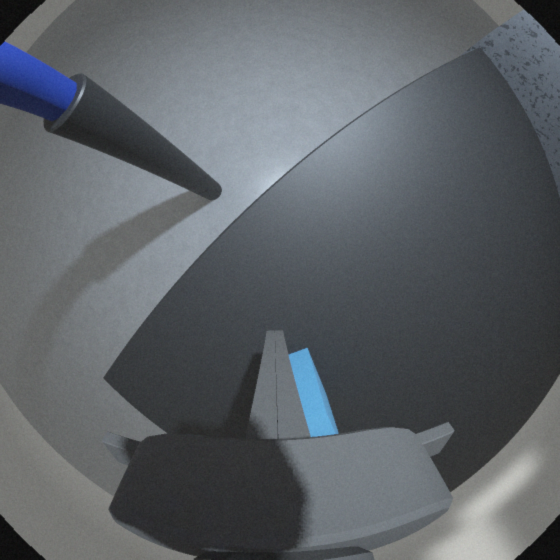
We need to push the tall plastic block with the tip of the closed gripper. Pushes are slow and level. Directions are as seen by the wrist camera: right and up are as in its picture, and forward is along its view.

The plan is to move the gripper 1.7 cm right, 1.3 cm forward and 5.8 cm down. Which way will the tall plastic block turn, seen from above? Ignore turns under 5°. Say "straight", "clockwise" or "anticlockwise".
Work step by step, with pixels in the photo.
The push goes from (274, 332) to (296, 393).
In the photo, it goes mostly down.
The center of mass is at (314, 404).
The push's line passes left of the center of mass.
Pushing down, left of the center of mass, turns it counterclockwise.
Answer: anticlockwise
